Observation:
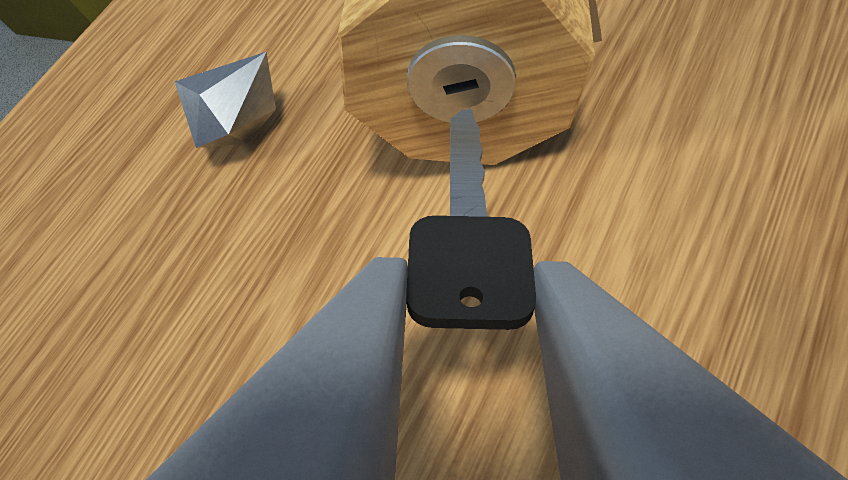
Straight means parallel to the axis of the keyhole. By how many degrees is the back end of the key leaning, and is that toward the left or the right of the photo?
2°, toward the right.

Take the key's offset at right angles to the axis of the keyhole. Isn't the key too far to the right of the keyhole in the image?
Yes

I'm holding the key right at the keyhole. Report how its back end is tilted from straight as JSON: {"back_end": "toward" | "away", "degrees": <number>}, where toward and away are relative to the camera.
{"back_end": "toward", "degrees": 4}

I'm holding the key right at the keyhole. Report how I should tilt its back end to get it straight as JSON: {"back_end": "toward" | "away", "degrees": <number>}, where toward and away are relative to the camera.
{"back_end": "away", "degrees": 4}

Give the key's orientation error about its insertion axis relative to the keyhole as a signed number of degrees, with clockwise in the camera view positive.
20°

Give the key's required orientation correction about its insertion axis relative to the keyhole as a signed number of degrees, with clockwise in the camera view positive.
-20°

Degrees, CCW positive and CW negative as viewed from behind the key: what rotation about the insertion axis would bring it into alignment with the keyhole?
20°
